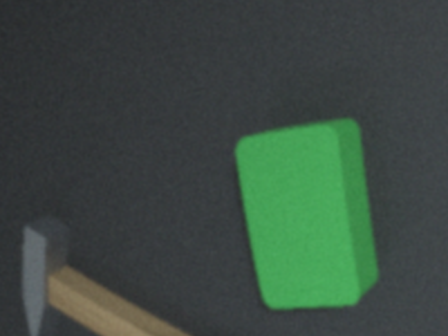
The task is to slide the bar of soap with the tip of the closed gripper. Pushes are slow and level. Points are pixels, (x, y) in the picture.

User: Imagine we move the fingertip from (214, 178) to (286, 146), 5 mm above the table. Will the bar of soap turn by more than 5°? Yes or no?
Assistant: Yes

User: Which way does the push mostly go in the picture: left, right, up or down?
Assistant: right
